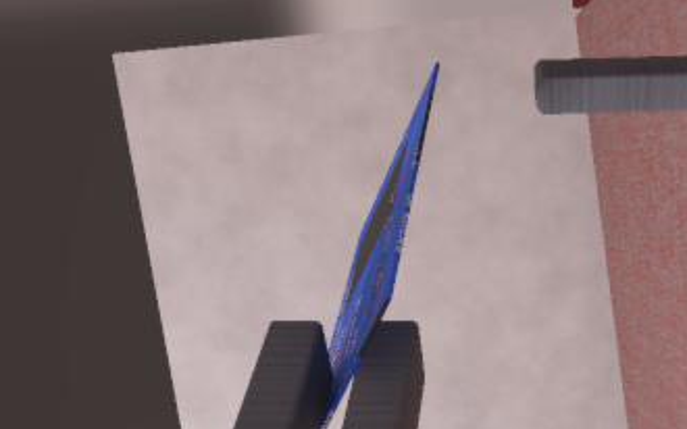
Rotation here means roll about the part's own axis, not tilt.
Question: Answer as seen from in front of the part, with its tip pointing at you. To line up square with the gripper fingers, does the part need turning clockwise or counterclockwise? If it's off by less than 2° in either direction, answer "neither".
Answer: Clockwise
